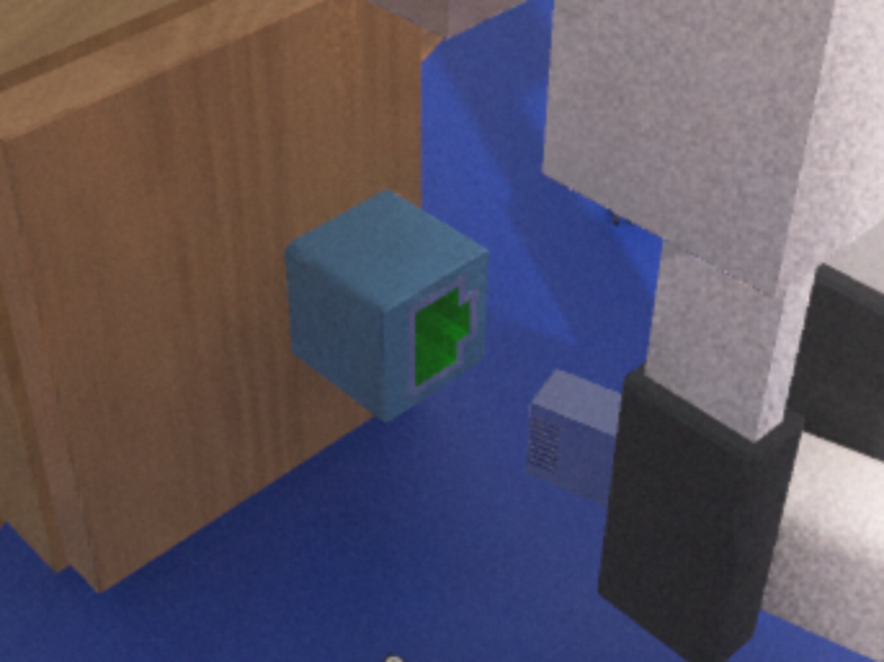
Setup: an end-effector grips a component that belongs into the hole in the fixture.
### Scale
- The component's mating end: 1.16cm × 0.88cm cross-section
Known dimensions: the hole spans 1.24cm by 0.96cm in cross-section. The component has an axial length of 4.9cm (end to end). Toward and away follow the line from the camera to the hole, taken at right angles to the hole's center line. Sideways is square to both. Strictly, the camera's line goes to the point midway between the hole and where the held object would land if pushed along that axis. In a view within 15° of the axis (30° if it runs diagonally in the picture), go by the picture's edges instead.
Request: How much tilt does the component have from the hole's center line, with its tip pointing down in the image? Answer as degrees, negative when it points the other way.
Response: 11.6
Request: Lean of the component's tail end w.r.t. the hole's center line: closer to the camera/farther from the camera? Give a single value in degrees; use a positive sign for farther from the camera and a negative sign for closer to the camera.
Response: 10.3
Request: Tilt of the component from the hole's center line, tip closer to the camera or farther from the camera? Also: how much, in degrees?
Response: closer, 10.3°
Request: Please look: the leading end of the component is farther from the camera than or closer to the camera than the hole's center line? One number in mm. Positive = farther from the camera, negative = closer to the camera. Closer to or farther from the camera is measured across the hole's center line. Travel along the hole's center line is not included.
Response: 1.7
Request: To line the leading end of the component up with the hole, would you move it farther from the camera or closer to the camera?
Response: closer
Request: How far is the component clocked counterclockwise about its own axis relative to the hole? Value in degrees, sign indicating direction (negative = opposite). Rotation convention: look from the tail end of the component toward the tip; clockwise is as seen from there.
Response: 0.0
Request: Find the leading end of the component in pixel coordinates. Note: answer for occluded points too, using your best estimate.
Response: (539, 420)
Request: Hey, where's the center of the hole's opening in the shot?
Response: (436, 337)
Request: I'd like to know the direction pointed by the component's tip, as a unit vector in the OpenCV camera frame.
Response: [-0.83, -0.33, 0.45]
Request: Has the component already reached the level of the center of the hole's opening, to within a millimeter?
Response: no
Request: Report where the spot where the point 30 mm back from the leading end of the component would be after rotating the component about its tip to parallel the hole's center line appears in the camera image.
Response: (752, 566)
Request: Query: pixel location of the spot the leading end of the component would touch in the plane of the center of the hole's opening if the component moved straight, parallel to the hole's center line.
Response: (436, 350)
